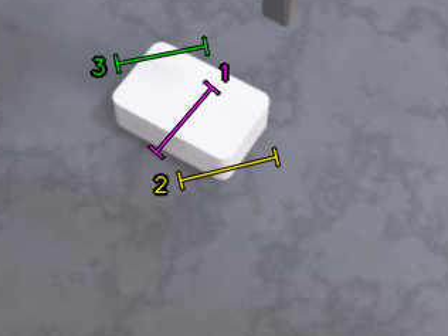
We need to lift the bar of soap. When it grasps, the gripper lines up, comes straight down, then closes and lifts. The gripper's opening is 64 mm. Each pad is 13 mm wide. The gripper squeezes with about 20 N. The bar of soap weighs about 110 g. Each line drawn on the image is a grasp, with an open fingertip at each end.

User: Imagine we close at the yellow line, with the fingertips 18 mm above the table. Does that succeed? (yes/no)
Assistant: no
